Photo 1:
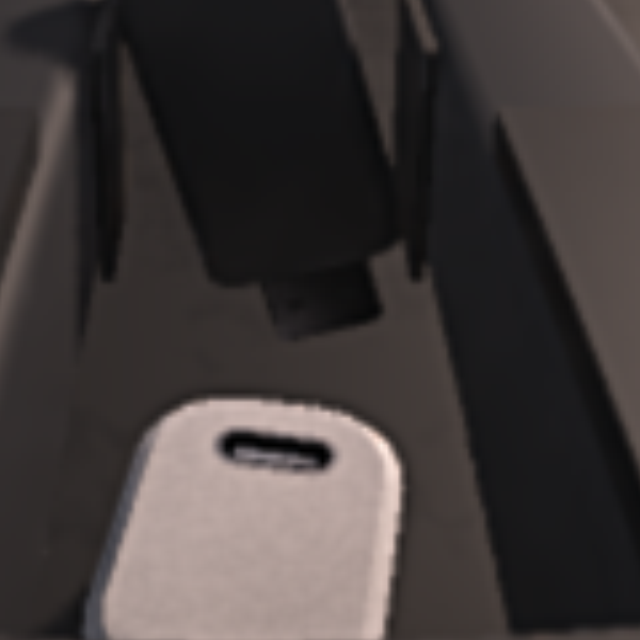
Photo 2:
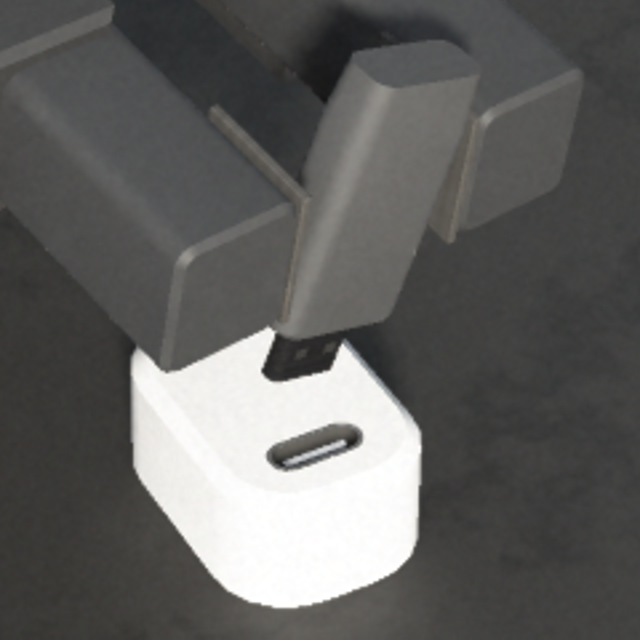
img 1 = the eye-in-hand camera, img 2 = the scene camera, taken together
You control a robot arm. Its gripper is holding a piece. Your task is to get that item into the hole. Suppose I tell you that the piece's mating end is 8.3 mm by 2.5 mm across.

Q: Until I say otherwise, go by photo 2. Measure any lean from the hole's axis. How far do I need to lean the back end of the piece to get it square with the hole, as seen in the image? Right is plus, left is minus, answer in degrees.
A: -17°
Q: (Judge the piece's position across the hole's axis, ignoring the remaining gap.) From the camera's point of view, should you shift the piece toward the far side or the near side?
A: The far side
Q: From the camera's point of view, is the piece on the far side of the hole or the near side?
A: The near side
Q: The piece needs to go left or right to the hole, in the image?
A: Right
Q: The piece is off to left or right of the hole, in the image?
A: Left
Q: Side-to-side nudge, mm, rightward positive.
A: 1.9 mm
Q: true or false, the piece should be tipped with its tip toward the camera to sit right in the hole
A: false
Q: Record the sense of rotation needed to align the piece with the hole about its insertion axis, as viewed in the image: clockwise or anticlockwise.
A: clockwise
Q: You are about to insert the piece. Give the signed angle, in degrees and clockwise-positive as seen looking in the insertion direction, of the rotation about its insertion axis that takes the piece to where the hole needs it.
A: +10°
